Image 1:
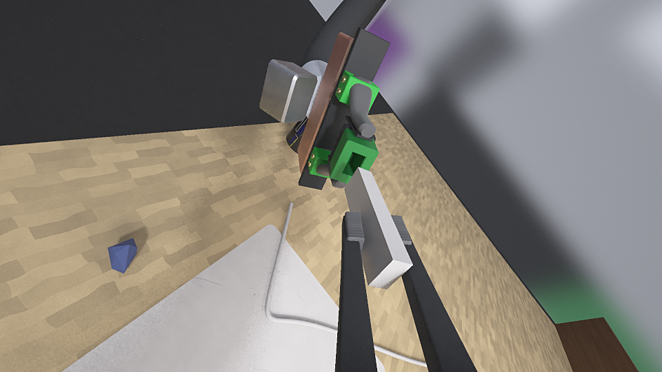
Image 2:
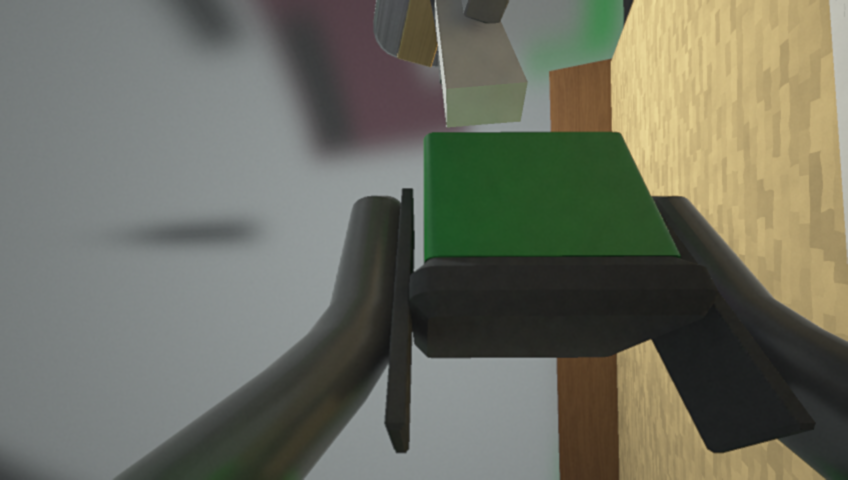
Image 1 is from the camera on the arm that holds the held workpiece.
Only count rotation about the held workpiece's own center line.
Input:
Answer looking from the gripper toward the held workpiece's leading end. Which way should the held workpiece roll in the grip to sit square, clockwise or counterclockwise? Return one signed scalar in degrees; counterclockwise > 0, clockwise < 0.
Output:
21
